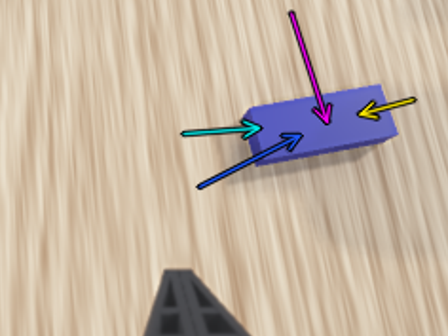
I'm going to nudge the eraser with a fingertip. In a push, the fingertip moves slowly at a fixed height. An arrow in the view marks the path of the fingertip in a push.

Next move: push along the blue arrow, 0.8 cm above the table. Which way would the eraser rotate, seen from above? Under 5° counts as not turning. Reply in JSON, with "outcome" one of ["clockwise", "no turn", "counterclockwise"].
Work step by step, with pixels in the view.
The push goes from (199, 187) to (299, 135).
In the view, it goes mostly right.
The center of mass is at (317, 125).
The push's line passes through the center of mass.
Pushing right, through the center of mass, slides it with almost no turn.
Answer: {"outcome": "no turn"}
